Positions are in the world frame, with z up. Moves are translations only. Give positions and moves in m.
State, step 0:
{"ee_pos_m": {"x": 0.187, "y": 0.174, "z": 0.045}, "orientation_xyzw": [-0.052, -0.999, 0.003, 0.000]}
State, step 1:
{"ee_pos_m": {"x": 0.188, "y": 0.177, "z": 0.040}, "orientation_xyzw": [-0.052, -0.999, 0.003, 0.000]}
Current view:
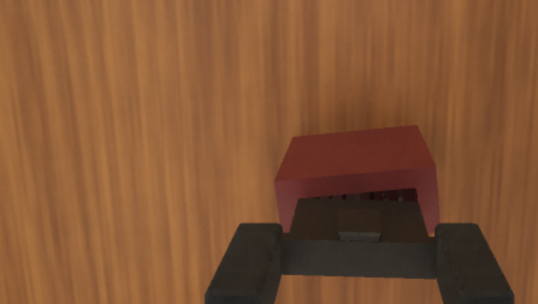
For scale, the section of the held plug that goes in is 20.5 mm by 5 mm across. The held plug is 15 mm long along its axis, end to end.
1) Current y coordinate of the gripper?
0.177 m
